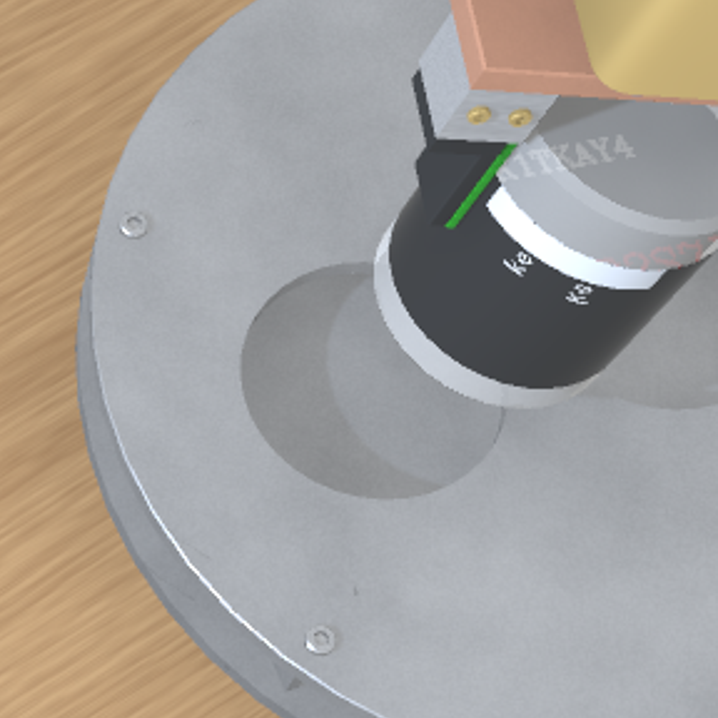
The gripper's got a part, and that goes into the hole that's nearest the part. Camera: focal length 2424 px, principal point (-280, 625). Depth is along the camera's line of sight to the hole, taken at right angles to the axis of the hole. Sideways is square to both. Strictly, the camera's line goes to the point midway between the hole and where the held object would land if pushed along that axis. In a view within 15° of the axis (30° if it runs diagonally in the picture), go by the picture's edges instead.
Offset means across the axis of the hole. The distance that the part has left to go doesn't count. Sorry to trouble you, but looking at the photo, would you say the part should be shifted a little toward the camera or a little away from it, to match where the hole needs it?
toward

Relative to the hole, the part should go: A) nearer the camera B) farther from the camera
A

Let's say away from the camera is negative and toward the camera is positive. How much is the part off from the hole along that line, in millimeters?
-18.6 mm

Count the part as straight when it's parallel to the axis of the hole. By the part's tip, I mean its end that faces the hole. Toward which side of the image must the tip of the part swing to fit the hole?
Right

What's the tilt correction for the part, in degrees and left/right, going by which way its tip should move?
7° right

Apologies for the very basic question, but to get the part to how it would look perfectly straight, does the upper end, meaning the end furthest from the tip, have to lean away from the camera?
No

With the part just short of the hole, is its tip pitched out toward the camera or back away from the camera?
Out toward the camera

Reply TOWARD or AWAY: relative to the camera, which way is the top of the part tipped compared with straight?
AWAY

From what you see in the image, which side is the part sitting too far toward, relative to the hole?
The right

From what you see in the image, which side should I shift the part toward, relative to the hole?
The left
